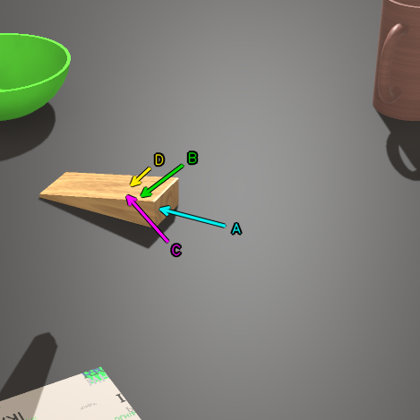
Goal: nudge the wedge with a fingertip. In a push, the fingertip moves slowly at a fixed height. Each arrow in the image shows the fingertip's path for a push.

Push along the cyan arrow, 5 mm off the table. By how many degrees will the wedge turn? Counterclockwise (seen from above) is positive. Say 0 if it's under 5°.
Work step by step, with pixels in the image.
The push goes from (224, 225) to (161, 209).
In the image, it goes mostly left.
The center of mass is at (123, 195).
The push's line passes through the center of mass.
Pushing left, through the center of mass, slides it with almost no turn.
Answer: 0
